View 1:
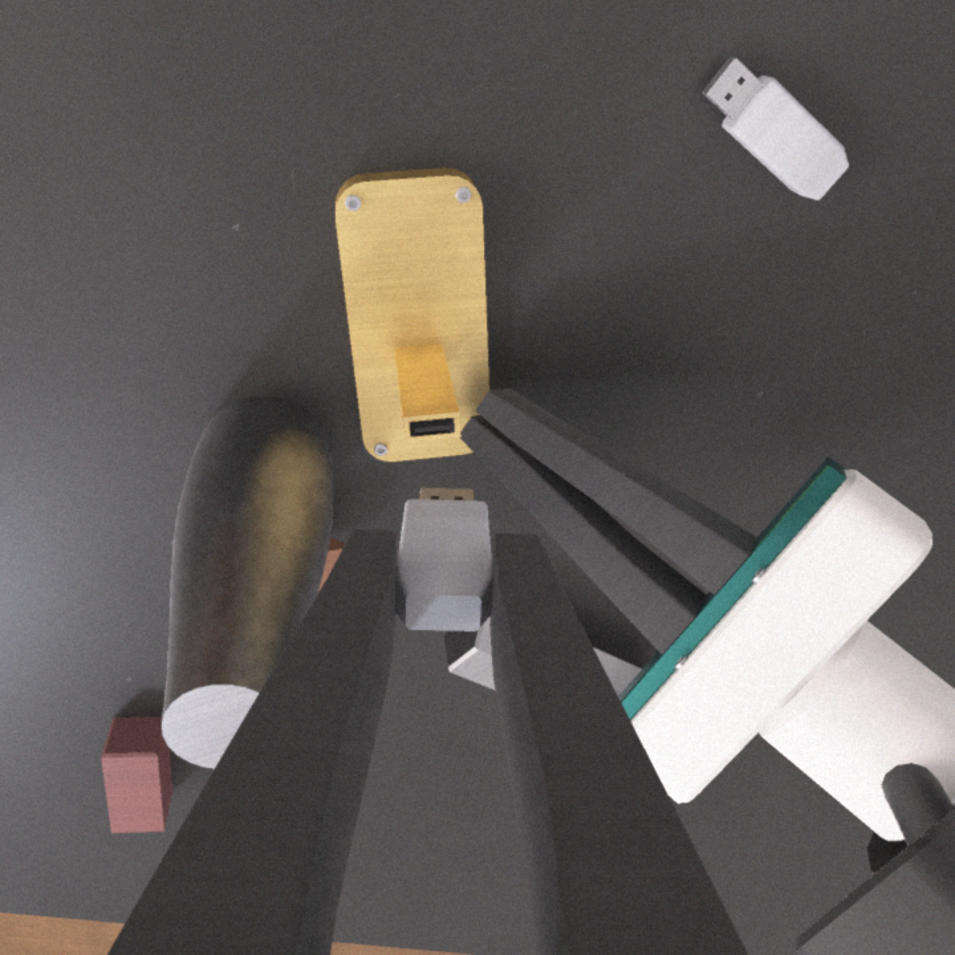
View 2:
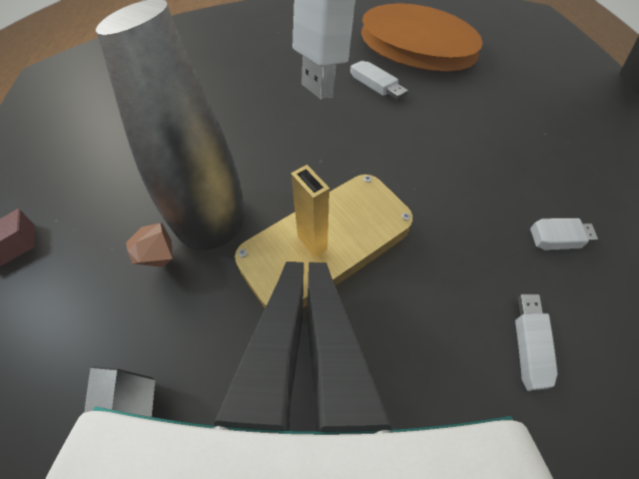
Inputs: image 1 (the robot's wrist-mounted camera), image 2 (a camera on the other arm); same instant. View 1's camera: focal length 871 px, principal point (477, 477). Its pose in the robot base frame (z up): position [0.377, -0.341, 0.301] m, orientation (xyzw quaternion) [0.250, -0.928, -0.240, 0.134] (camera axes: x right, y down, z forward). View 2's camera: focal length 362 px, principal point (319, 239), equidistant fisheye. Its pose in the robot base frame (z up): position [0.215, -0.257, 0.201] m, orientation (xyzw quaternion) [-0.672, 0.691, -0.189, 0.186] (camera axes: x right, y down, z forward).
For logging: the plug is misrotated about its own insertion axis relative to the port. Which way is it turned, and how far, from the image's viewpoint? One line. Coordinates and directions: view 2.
clockwise 5.3 degrees
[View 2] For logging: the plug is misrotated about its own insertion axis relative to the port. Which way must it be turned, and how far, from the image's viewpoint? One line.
counterclockwise 5.3 degrees
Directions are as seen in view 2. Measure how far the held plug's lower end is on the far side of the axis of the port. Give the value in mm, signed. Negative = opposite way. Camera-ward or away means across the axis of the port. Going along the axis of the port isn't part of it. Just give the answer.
+2
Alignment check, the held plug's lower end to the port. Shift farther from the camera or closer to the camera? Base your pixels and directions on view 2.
Closer
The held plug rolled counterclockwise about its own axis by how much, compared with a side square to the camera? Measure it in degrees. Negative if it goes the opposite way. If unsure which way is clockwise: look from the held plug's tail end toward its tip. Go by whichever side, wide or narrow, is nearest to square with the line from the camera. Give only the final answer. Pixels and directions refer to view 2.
+32.4
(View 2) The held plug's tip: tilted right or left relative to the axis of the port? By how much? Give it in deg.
Left, 4.2 degrees
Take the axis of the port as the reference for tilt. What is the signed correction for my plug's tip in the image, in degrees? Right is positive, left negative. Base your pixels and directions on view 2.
4.2°
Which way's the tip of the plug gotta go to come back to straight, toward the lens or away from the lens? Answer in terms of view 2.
Away
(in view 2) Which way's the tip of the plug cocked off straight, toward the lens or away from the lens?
Toward
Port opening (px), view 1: (432, 427)
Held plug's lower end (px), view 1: (446, 497)
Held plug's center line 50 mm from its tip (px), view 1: (443, 611)
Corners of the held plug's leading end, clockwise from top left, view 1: (420, 487), (473, 488), (472, 506), (420, 505)
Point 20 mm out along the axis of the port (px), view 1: (438, 464)
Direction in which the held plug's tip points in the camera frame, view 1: [-0.02, -0.38, 0.92]
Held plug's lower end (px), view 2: (316, 90)
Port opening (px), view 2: (309, 180)
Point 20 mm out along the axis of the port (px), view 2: (308, 143)
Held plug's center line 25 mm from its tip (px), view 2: (322, 13)
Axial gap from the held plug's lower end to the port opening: 41 mm
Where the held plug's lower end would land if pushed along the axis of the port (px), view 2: (317, 176)
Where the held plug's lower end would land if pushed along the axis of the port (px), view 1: (431, 415)
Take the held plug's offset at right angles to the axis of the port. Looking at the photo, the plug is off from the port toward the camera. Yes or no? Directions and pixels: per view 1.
Yes
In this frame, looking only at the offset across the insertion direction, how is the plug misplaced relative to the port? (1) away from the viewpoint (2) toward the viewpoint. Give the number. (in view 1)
2
